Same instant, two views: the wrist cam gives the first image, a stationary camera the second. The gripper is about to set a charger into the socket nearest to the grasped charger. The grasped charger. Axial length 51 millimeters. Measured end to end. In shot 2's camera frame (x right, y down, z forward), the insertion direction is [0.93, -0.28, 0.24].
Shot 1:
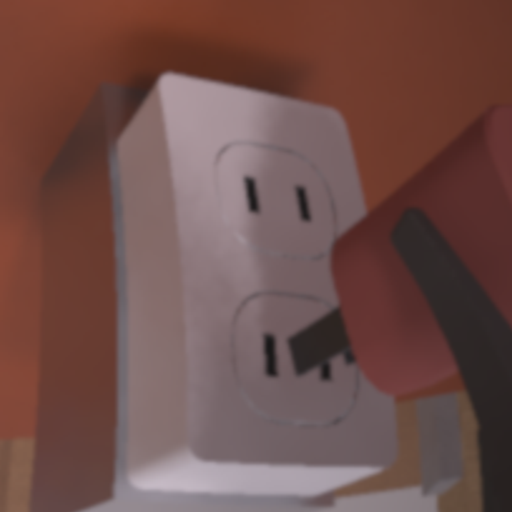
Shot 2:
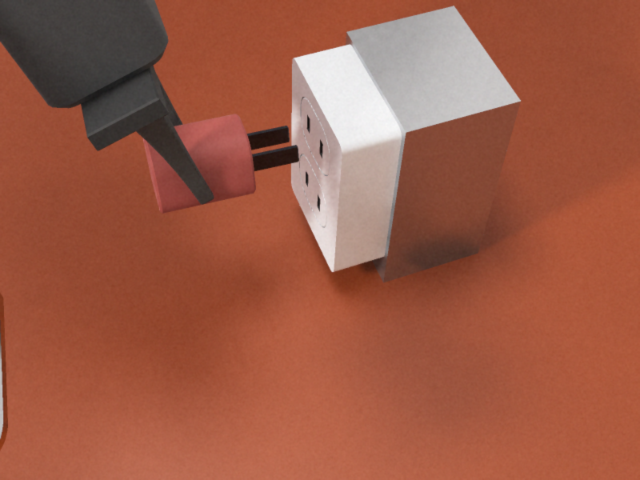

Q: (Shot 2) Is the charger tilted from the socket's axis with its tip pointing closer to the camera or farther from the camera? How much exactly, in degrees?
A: closer, 3 deg
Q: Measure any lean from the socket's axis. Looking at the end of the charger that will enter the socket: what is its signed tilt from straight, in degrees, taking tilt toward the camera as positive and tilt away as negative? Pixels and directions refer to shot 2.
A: 3°
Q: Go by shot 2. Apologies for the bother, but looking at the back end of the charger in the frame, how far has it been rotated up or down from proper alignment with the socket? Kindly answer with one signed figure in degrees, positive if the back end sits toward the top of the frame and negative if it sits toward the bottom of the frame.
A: +3°
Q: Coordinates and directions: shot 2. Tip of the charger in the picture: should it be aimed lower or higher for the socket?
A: higher
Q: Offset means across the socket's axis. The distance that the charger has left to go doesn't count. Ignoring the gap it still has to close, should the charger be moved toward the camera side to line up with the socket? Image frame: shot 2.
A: No
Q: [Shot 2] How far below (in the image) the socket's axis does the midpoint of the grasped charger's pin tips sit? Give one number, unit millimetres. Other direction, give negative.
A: 0.4
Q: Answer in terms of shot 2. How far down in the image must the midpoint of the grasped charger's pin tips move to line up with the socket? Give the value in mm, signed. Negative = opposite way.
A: -0.4
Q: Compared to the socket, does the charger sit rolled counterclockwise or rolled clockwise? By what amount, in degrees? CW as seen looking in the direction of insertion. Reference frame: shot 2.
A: counterclockwise, 14 deg
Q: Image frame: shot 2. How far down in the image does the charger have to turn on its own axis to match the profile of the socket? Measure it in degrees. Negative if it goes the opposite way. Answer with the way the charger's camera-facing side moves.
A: 14
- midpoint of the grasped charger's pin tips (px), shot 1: (318, 353)
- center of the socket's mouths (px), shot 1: (298, 357)
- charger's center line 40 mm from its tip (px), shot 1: (499, 234)
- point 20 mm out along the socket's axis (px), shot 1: (369, 311)
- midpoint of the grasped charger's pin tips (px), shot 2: (293, 143)
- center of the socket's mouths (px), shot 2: (314, 136)
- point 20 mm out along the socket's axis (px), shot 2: (262, 150)
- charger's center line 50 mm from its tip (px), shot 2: (153, 173)
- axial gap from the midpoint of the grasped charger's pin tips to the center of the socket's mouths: 9.2 mm
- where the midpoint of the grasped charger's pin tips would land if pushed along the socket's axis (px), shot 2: (317, 136)
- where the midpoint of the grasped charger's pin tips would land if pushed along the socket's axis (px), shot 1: (287, 372)
